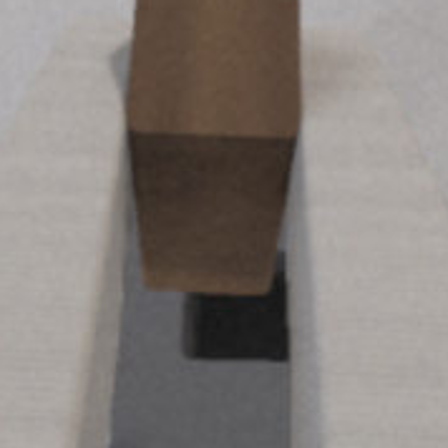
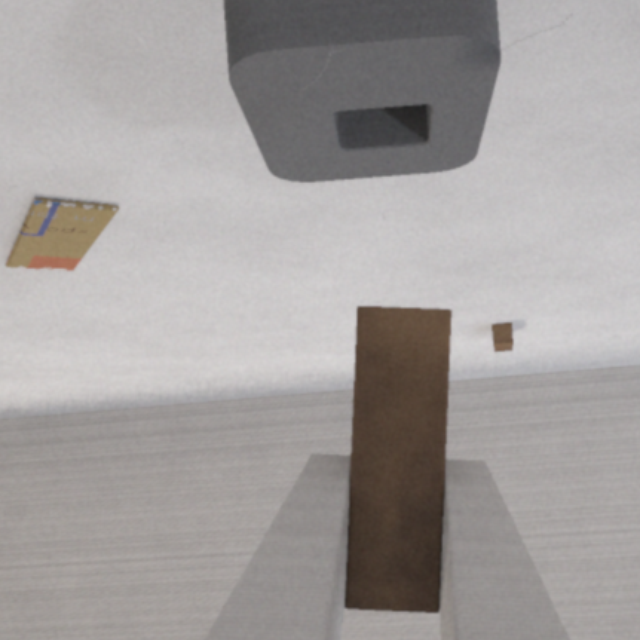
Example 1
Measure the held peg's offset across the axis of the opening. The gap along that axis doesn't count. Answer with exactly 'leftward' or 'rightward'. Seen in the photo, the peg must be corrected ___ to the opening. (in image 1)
rightward
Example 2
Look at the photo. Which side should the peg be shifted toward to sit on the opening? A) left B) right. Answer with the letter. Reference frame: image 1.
B
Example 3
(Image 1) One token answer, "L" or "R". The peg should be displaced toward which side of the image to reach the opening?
R
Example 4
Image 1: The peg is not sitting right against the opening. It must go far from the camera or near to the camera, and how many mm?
Near to the camera, by 0.7 mm.
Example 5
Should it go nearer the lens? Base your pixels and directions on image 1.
Yes
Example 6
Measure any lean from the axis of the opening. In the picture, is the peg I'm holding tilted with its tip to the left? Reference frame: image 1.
Yes
